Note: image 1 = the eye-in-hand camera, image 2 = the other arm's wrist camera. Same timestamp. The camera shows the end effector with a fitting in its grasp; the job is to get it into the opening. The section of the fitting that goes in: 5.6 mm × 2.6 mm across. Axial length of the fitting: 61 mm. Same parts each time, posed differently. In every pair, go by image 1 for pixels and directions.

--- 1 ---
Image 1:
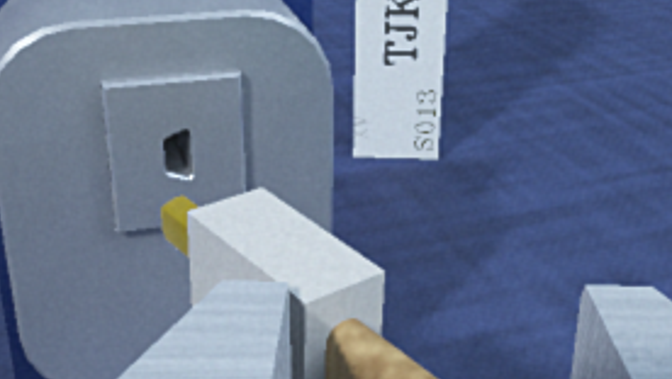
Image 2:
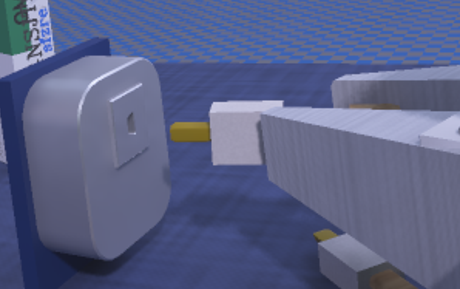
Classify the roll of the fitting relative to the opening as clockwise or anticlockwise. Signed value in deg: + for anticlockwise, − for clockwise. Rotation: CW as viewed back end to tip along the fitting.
0
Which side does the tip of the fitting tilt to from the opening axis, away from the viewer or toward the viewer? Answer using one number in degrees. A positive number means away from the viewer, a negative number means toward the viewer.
-8
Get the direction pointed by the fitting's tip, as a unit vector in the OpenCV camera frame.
[-0.63, -0.43, 0.65]

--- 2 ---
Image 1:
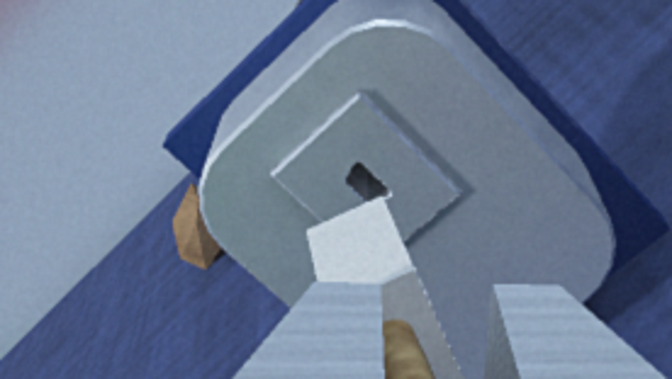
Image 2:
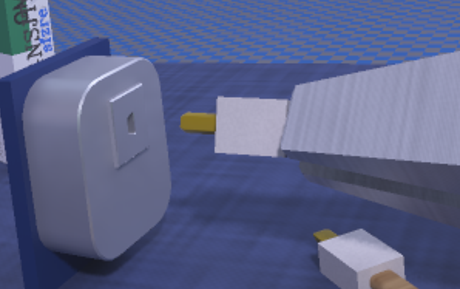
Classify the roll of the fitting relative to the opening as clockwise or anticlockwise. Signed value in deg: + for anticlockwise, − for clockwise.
-21
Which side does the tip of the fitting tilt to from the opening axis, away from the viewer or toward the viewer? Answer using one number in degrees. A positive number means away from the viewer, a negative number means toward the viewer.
+4
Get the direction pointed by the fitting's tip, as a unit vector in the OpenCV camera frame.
[-0.13, -0.38, 0.91]

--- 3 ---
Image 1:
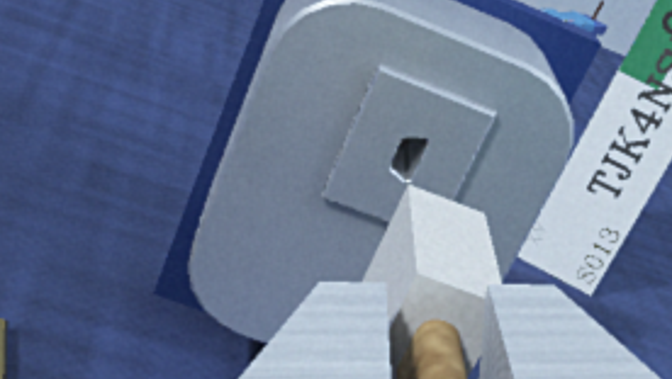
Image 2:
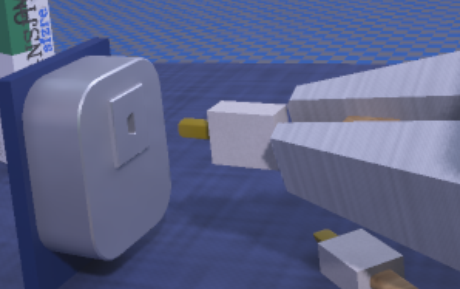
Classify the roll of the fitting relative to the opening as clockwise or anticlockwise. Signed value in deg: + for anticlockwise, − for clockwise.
0
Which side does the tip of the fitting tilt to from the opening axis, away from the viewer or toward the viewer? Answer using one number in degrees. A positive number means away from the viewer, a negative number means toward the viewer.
0
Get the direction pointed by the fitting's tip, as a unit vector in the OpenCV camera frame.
[-0.01, -0.46, 0.89]

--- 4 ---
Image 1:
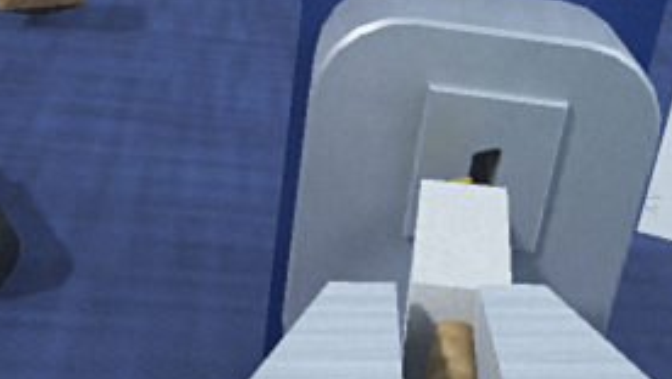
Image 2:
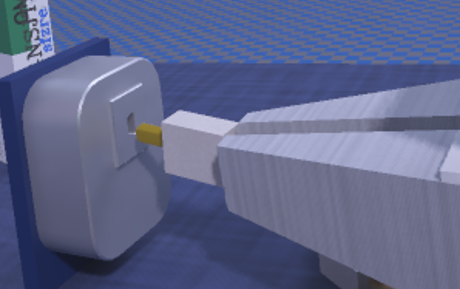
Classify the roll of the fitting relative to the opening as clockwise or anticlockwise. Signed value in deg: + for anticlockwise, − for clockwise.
+3
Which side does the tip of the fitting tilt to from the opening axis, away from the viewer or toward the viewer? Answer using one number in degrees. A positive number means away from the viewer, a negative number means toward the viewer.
-3
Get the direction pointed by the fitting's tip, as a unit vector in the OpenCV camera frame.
[0.09, -0.52, 0.85]

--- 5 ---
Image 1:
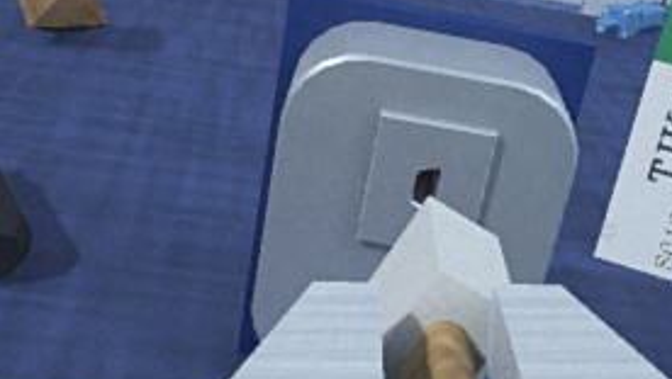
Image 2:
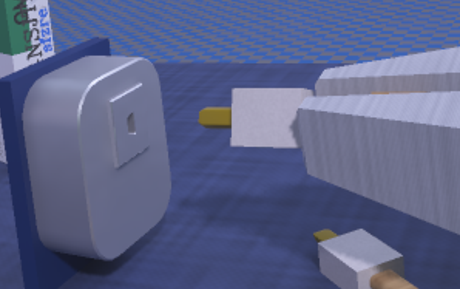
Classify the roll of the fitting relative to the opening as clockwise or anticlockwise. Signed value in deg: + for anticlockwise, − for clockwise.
-22
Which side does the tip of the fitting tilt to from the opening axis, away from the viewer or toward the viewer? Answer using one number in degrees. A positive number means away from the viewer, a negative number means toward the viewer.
+3
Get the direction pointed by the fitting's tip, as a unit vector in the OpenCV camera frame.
[0.01, -0.39, 0.92]

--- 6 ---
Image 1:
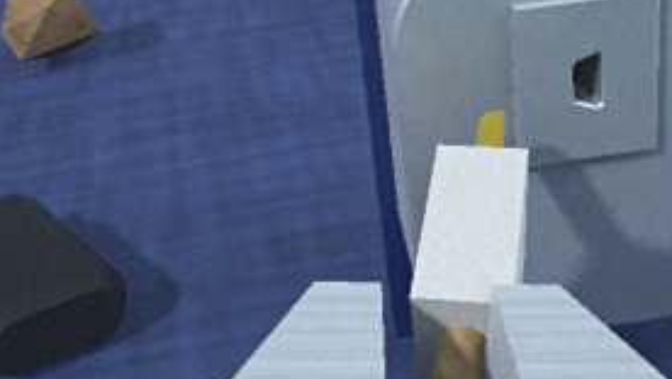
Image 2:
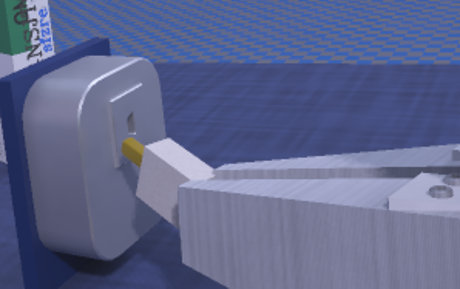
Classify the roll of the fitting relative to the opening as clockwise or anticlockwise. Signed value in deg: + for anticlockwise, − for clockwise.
-2
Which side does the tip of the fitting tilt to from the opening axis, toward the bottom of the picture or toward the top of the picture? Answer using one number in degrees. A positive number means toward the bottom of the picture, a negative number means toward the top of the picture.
-20
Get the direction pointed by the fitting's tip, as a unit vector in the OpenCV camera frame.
[0.17, -0.74, 0.65]
